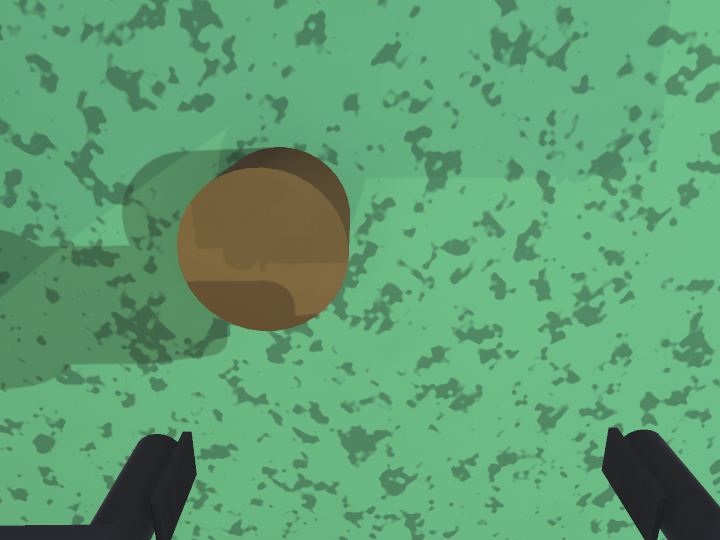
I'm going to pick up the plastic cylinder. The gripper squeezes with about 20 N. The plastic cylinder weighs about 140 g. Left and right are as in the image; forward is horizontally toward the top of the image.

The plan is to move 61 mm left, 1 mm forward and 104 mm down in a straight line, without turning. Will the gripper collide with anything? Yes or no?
No
